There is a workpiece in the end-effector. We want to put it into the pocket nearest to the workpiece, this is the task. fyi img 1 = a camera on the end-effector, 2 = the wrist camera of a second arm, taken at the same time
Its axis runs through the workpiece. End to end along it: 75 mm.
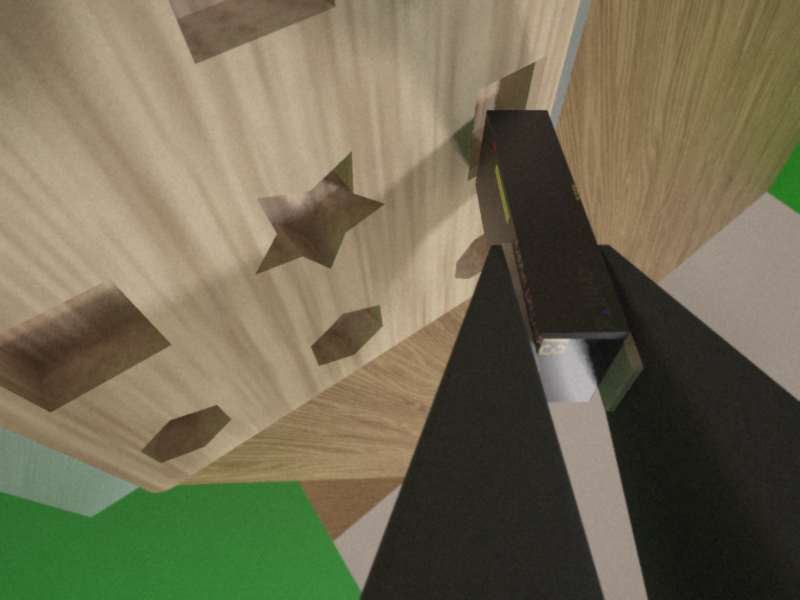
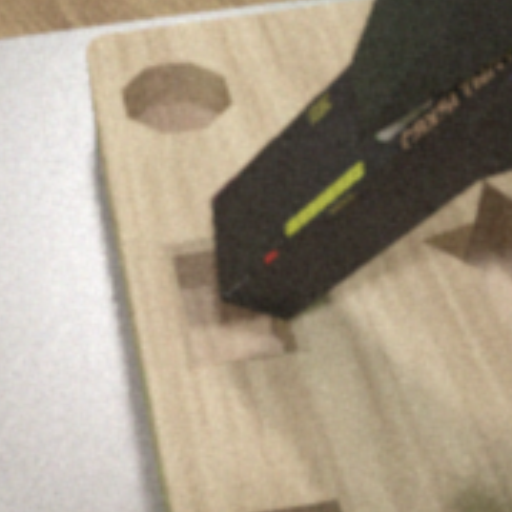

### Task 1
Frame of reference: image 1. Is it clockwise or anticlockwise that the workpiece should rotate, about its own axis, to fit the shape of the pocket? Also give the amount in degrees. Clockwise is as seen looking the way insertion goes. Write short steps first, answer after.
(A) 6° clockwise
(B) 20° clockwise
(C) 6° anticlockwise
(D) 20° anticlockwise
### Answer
Across its tip, its midline runs from [482, 148] to [534, 148]
Matched to the pocket, that would run from [482, 150] to [534, 146]
So it's rolled about 6° clockwise
Final answer: C
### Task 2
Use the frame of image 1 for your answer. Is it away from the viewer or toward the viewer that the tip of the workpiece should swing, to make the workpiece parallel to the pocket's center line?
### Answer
Toward
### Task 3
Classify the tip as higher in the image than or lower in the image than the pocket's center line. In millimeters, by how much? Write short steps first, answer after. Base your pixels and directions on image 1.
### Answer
Tip at [508, 148], pocket at [504, 122]
Gap along the axis ≈ 6.3 mm
Pushed straight in, it lands at [494, 136]
Its miss has a component of 16.6 px toward the bottom of the picture
Scale that way ≈ 3.66 px/mm
Offset = 16.6 / 3.66 = 4.5 mm
Final answer: Lower, 4.5 mm
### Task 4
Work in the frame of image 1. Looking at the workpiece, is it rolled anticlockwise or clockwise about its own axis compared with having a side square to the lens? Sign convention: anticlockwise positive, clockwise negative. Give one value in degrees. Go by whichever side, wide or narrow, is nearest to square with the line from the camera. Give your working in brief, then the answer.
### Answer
Across its tip, its midline runs from [482, 148] to [534, 148]
Square to the camera, that would run from [483, 156] to [534, 139]
So it's rolled about 22° clockwise
Final answer: -22
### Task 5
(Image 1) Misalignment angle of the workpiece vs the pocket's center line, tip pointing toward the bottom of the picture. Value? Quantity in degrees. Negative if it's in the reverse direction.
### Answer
-18
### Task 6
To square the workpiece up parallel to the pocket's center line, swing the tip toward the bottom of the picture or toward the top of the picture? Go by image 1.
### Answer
Down
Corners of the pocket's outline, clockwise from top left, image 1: [482, 94], [540, 64], [523, 146], [473, 173]
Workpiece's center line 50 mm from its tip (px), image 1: [542, 277]
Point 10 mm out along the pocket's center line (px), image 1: [527, 142]
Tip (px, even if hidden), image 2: [245, 260]
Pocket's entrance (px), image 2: [232, 294]
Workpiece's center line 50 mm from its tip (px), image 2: [423, 110]
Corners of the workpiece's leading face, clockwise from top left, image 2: [211, 204], [268, 225], [282, 319], [220, 300]
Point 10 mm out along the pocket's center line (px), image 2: [233, 263]
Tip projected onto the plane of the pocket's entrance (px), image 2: [245, 280]
